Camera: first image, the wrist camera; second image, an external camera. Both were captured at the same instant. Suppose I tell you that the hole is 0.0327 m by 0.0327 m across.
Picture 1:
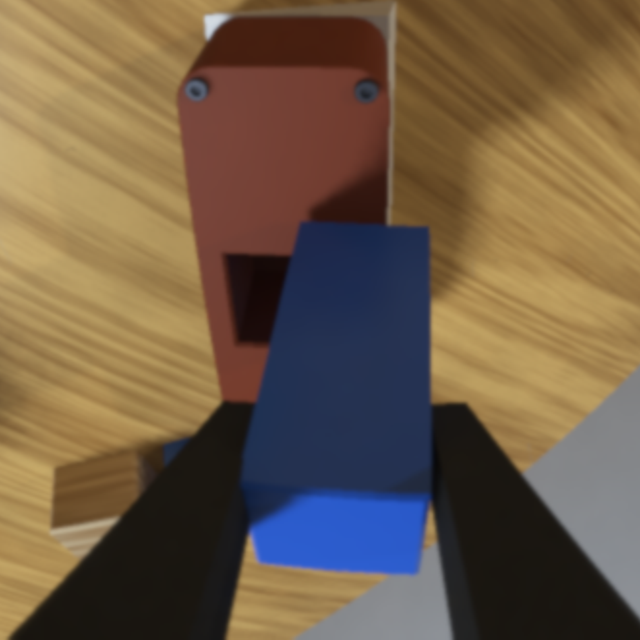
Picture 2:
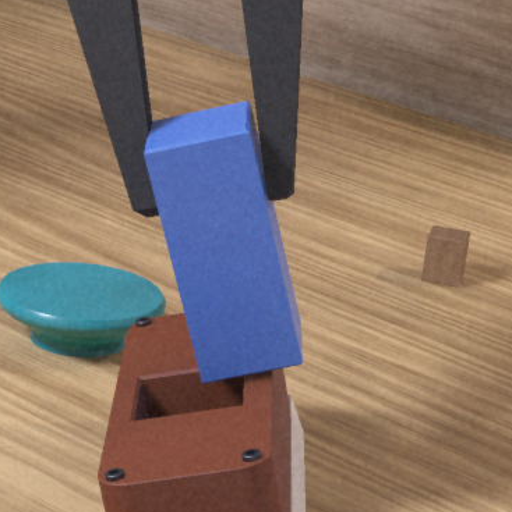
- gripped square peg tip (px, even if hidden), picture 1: (364, 270)
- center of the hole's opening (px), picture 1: (291, 304)
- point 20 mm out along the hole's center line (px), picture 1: (283, 357)
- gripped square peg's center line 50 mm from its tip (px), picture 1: (347, 427)
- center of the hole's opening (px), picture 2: (190, 390)
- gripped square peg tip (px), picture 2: (253, 355)
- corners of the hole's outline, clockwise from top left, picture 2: (140, 377), (244, 362), (242, 403), (133, 419)
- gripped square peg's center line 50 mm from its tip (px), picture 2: (217, 206)
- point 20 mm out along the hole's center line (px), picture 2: (178, 329)
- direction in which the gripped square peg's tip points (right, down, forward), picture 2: [0.21, 0.90, 0.38]
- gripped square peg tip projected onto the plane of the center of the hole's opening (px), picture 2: (254, 362)
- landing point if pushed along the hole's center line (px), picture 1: (364, 264)
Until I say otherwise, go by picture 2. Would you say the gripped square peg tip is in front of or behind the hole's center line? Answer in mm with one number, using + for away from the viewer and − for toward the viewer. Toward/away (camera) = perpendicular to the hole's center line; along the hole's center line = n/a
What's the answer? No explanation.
+12.6
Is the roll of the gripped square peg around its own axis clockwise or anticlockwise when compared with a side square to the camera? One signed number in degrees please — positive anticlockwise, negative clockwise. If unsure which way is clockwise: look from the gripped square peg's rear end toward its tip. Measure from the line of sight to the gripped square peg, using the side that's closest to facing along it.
-5.8
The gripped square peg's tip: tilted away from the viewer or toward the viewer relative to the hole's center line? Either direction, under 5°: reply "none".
none
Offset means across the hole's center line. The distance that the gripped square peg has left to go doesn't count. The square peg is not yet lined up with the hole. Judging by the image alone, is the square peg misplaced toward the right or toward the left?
Toward the right
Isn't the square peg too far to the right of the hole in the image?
Yes
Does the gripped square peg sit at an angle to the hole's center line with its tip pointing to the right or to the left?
right
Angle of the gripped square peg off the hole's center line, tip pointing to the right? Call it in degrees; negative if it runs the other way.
+3.4
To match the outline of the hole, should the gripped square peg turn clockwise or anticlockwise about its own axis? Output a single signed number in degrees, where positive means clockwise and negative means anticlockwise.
0.0
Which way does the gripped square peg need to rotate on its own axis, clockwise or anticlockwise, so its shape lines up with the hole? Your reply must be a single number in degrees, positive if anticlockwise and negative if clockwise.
0.0
